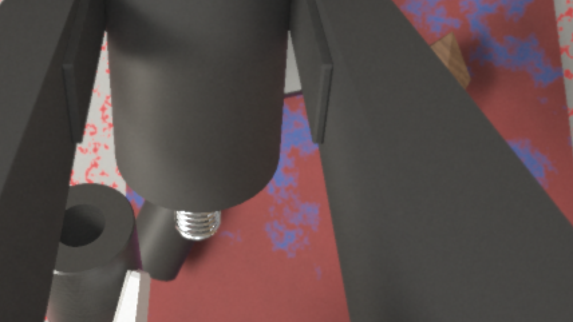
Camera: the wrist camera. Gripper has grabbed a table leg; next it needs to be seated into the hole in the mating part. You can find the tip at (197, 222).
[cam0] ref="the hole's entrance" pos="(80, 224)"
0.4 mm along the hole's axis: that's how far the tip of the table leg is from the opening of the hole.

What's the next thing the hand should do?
Swing the table leg's back end 3° left, pivoting on its tip. Shift the table leg 25 mm left and 5 mm away from the camera. Then guide it straight in.

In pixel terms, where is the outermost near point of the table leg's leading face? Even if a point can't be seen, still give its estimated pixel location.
(201, 240)

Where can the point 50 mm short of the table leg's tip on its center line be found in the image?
(197, 31)

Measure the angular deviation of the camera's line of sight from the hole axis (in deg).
39°

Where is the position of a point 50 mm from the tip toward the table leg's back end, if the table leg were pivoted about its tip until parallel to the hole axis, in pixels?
(184, 37)
